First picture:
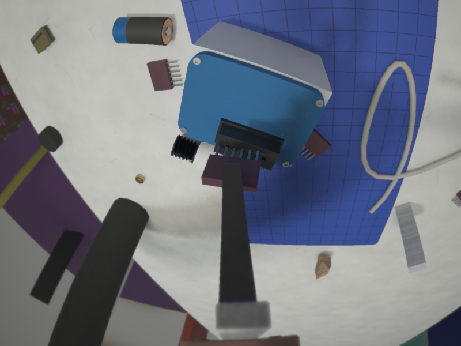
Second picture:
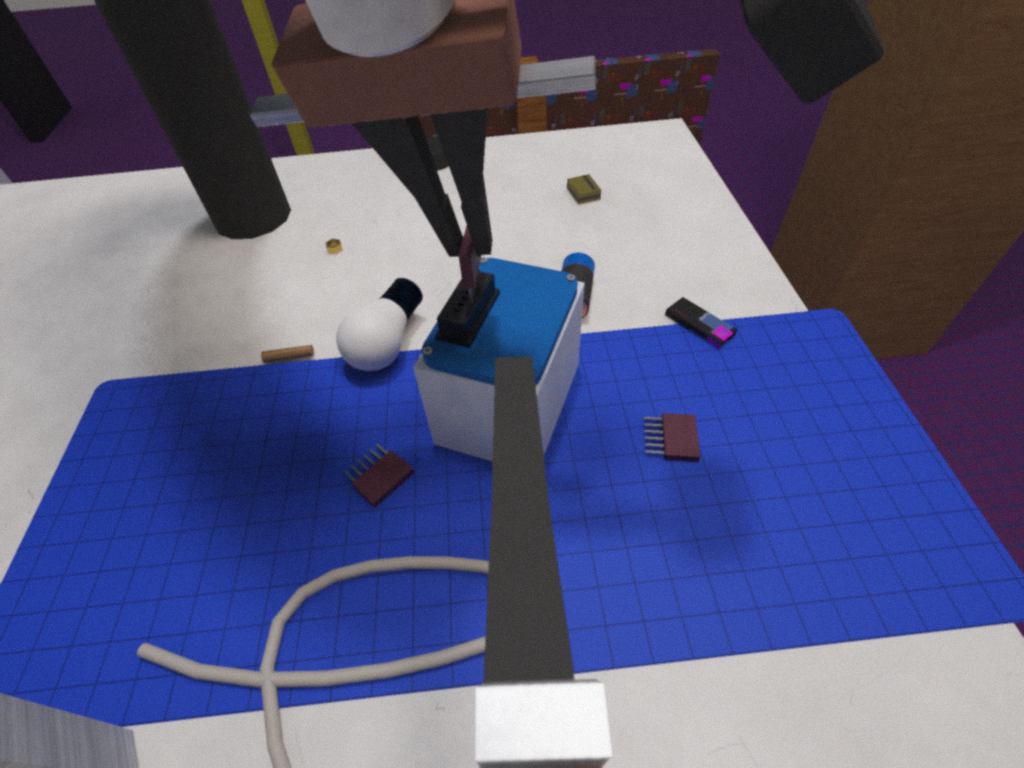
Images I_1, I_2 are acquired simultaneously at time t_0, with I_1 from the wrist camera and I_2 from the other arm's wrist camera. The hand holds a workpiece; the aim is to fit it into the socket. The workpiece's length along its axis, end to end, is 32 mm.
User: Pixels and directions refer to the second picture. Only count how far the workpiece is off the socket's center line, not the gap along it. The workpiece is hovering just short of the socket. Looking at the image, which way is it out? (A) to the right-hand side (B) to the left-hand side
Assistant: A
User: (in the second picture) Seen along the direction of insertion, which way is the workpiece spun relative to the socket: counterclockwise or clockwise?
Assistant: It's spun counterclockwise.
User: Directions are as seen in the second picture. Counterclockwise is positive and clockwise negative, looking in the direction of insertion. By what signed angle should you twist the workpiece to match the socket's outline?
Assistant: -14°
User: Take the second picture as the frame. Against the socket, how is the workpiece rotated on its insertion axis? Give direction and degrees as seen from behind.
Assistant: Anticlockwise 14°
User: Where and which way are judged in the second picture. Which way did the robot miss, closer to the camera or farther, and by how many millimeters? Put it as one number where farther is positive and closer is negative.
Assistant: +3.5 mm
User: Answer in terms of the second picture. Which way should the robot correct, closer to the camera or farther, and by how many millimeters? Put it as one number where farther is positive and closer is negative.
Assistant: -3.5 mm
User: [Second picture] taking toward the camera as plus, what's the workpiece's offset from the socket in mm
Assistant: -3.5 mm
